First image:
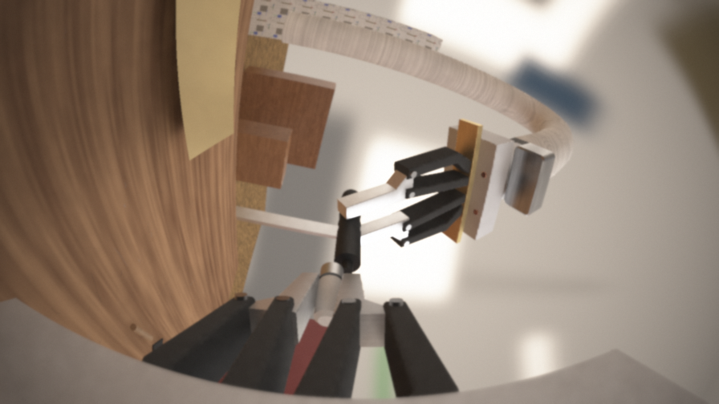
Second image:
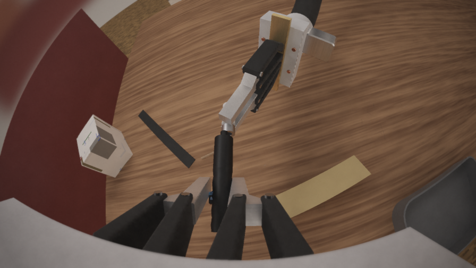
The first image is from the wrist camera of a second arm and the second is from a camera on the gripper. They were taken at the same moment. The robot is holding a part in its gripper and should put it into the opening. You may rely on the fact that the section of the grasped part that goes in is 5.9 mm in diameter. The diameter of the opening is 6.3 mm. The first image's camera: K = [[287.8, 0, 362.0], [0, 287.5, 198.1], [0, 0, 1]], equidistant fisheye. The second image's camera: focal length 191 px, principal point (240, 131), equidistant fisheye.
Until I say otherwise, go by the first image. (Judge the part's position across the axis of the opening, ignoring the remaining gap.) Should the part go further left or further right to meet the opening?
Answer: left

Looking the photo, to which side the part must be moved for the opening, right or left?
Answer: Left

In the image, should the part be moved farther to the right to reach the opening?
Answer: No

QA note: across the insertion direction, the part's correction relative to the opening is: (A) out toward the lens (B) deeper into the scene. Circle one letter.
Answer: A
